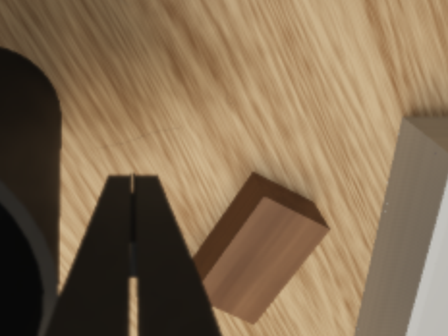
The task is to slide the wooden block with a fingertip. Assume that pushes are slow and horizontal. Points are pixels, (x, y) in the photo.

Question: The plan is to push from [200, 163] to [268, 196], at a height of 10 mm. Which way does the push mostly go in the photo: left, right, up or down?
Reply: right

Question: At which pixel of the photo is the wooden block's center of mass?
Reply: [253, 249]

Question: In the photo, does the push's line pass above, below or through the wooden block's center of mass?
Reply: Above it

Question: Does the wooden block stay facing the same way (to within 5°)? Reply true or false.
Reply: false
